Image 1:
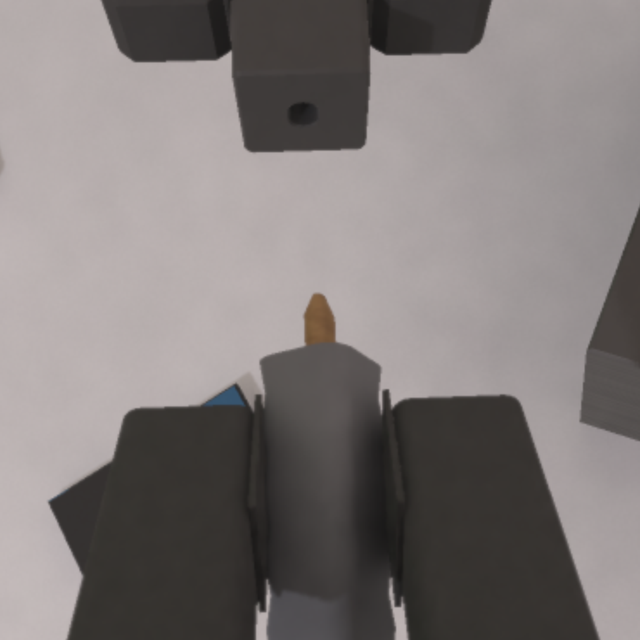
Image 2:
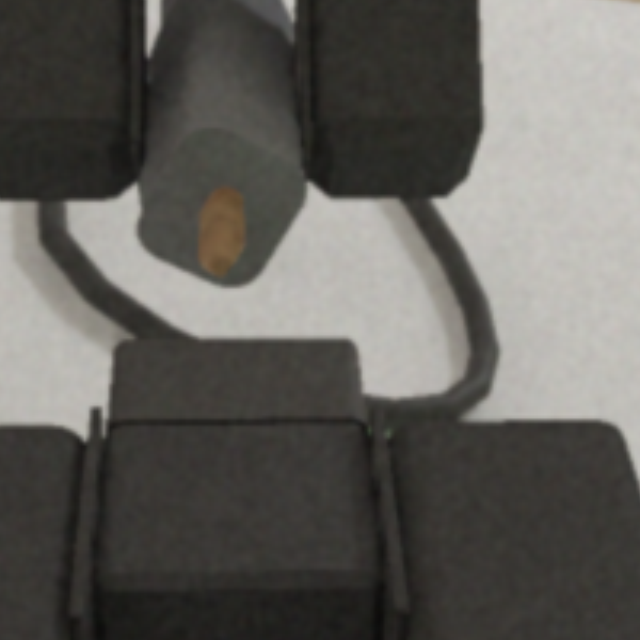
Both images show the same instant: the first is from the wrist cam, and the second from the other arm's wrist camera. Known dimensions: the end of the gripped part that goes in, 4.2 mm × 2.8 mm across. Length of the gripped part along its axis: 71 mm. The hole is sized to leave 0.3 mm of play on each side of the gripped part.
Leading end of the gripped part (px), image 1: (318, 295)
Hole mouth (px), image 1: (303, 115)
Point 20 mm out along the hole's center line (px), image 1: (309, 276)
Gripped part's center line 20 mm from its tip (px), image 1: (325, 468)
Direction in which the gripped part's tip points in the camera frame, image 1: [-0.04, -0.97, 0.22]
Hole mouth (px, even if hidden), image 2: (237, 447)
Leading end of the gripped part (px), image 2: (221, 267)
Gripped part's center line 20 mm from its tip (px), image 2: (220, 139)
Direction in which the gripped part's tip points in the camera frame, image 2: [0.03, 0.67, -0.74]
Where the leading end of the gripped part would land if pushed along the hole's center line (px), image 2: (221, 438)
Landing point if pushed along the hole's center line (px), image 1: (311, 112)
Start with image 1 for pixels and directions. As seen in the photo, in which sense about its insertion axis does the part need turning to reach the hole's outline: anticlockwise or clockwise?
clockwise
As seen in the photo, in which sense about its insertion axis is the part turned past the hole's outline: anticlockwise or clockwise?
anticlockwise
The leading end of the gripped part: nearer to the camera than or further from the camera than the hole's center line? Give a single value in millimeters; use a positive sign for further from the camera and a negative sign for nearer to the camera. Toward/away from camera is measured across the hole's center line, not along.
-1
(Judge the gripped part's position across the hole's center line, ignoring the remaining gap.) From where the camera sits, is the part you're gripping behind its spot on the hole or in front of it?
In front
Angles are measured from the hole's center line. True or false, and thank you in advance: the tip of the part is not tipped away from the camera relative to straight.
False
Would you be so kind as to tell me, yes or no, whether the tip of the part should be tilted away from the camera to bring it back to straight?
No
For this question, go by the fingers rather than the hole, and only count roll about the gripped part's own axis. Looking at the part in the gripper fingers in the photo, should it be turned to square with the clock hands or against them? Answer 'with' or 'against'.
with
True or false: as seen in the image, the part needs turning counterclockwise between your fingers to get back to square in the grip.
False
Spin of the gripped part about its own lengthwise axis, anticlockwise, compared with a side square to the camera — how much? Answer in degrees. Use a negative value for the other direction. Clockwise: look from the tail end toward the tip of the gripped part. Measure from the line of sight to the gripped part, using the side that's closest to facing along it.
29
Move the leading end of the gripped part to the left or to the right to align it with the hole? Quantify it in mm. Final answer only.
Left, 1 mm
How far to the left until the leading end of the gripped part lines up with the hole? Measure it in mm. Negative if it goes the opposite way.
1
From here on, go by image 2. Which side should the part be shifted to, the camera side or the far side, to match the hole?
The far side, 1 mm.
